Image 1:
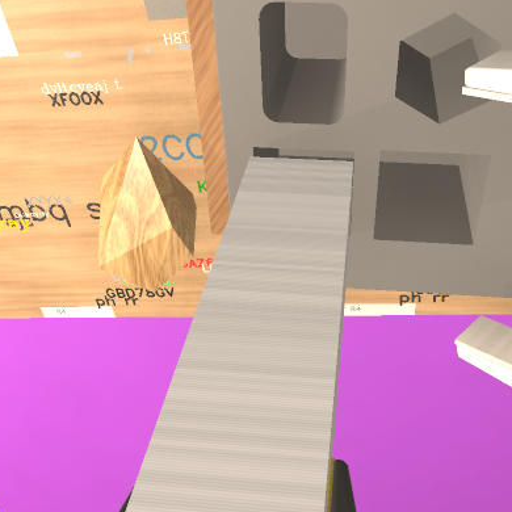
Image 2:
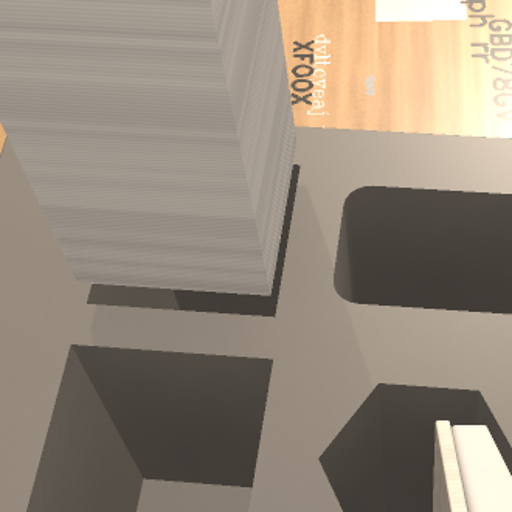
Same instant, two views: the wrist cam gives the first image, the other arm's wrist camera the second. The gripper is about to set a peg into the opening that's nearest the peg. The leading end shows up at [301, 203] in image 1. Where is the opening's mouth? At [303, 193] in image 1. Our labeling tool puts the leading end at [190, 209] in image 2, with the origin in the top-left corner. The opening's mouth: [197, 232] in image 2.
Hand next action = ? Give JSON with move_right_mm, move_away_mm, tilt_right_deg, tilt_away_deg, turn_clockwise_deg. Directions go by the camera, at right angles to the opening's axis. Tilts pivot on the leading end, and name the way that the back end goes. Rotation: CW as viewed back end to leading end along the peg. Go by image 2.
{"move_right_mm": 0.0, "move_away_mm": 0.0, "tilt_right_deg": 0, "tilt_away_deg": 0, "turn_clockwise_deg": 0}
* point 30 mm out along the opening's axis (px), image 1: [293, 247]
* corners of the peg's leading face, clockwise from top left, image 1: [250, 156], [353, 161], [349, 246], [255, 241]
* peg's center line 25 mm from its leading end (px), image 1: [292, 250]
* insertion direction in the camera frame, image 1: [0.10, -0.62, 0.78]
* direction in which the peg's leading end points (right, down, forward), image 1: [0.10, -0.62, 0.78]
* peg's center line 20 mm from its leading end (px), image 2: [167, 127]
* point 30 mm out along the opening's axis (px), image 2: [161, 110]
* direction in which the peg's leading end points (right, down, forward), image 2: [0.03, 0.48, 0.88]
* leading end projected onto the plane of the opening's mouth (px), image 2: [197, 232]
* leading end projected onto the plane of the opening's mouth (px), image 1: [303, 193]
